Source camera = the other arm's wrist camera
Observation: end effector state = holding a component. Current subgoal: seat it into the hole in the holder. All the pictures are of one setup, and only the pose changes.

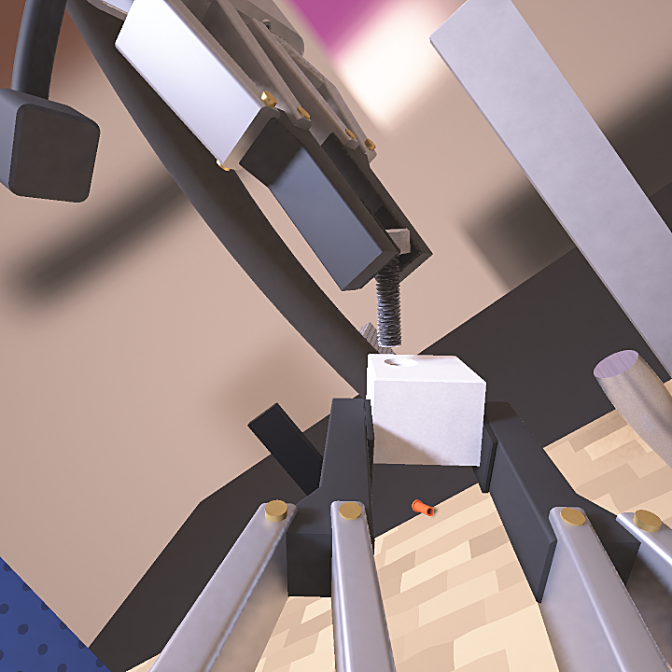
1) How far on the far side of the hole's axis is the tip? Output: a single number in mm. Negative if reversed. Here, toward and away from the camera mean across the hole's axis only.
3
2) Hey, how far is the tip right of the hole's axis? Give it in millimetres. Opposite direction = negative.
-4
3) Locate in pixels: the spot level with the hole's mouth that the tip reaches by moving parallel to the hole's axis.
(389, 359)
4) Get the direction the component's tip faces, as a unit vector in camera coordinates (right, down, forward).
[0.06, 0.97, 0.22]

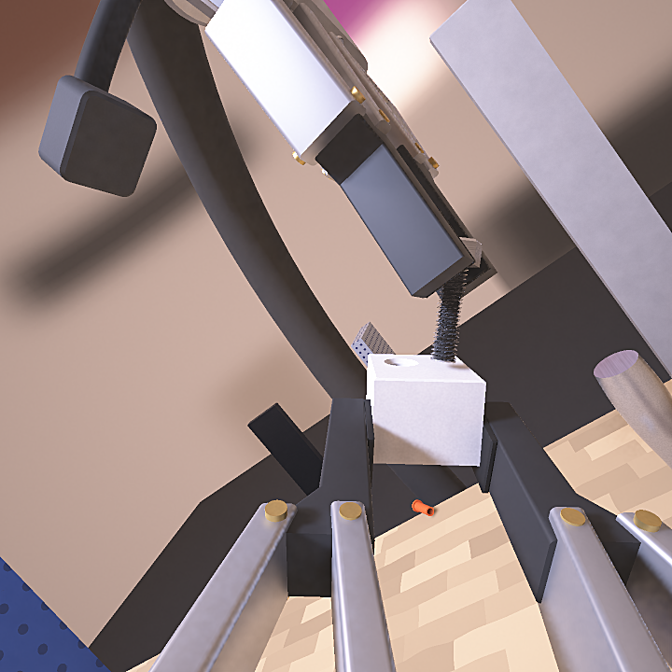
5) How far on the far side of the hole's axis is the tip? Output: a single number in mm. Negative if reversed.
-5
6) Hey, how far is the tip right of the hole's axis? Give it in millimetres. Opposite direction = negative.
13
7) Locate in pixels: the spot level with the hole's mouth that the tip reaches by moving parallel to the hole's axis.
(442, 368)
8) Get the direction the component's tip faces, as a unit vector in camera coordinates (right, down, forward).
[-0.11, 0.99, 0.07]

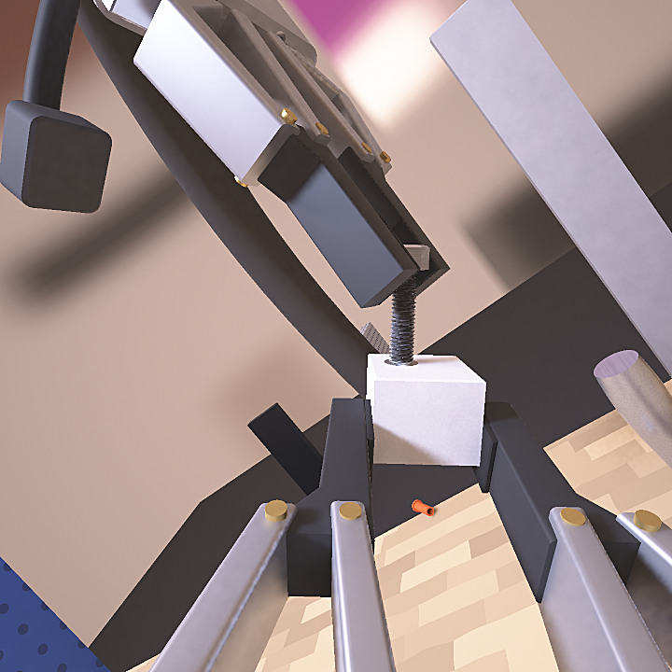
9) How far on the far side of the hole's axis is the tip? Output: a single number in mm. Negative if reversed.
0
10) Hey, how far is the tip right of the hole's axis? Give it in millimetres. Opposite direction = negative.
0
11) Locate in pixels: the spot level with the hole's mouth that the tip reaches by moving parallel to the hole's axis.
(401, 362)
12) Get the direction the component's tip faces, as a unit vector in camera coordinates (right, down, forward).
[-0.02, 0.99, 0.17]

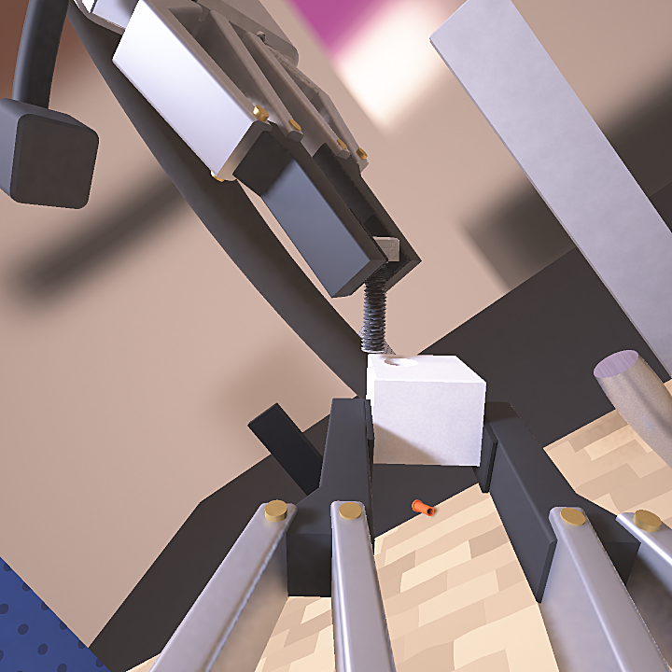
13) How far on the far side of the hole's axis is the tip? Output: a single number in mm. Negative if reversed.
5
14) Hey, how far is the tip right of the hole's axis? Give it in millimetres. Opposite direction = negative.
-9
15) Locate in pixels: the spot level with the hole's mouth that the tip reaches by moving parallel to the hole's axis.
(372, 357)
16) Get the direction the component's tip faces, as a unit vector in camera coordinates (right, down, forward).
[-0.02, 0.99, 0.17]

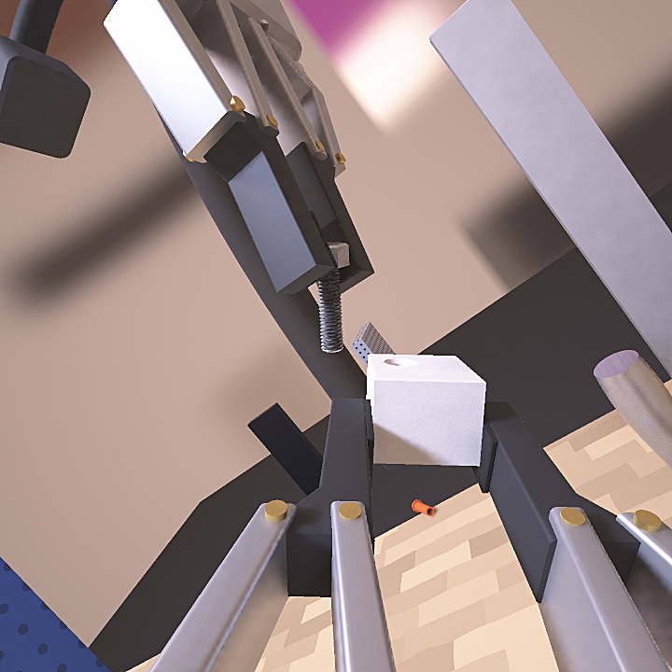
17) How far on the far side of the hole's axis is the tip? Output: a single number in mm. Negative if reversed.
14
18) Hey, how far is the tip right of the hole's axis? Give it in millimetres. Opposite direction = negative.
-23
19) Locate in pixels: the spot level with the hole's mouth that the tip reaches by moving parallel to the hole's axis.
(332, 350)
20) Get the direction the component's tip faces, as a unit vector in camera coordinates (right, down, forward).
[0.05, 0.96, 0.29]

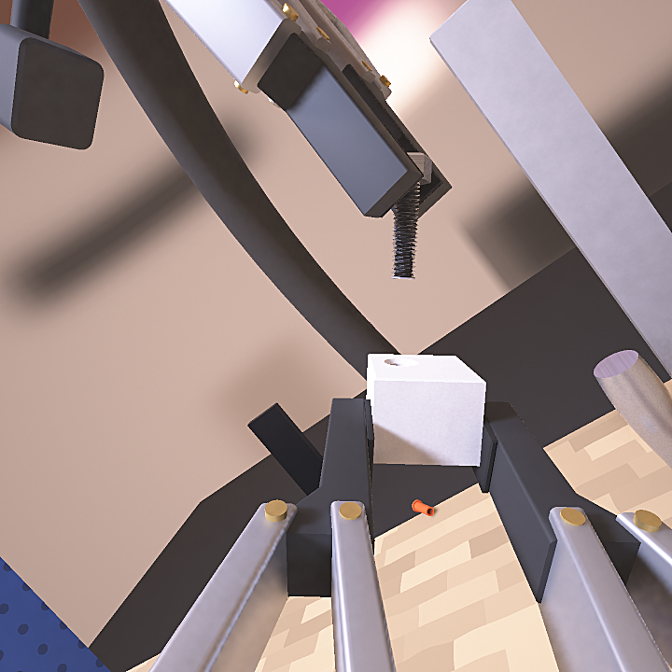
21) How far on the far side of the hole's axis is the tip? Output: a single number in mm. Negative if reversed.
2
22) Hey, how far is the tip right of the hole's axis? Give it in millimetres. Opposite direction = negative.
-1
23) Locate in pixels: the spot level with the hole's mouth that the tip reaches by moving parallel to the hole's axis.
(399, 360)
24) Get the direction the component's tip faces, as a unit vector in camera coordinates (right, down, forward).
[-0.02, 0.99, 0.14]

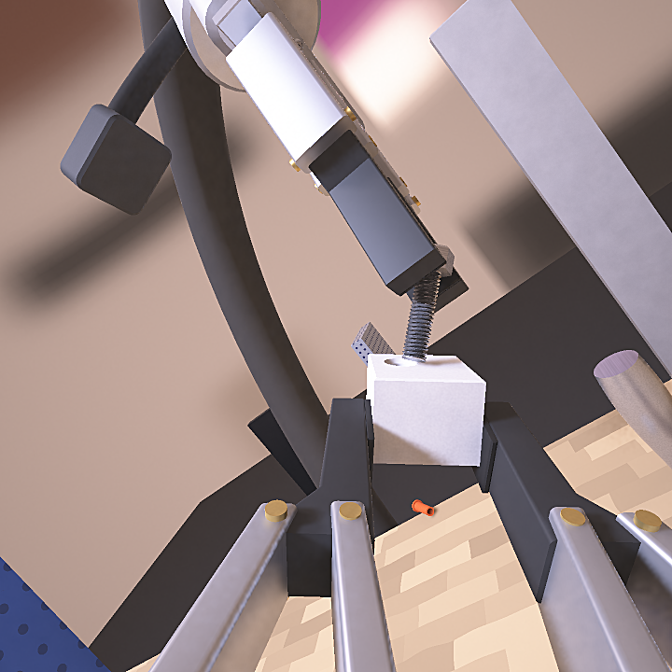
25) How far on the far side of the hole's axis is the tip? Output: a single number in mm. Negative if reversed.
-2
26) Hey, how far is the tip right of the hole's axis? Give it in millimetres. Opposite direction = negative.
4
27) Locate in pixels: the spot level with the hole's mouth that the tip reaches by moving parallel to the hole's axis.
(413, 364)
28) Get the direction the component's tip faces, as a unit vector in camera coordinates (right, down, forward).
[-0.20, 0.97, -0.14]

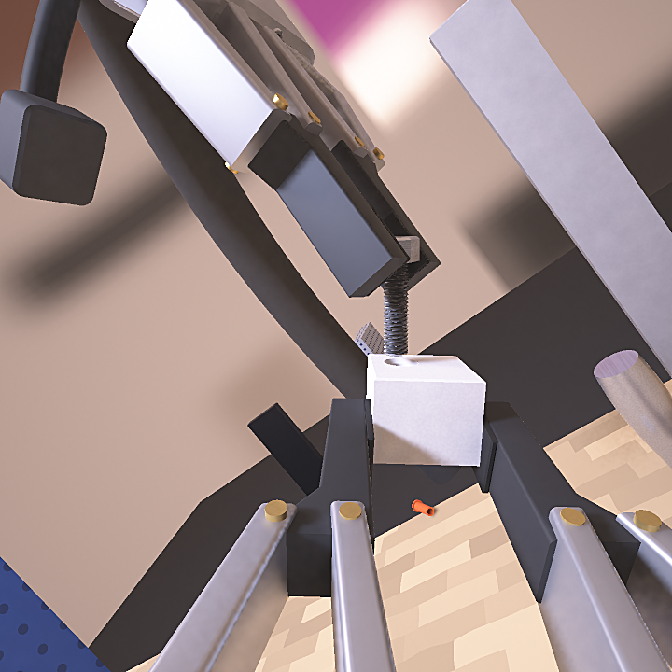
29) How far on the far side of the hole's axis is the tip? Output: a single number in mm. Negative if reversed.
1
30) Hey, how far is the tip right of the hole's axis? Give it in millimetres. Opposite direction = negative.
-2
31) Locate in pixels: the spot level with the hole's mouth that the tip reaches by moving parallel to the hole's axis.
(395, 361)
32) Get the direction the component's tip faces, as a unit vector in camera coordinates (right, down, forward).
[0.03, 0.97, 0.24]
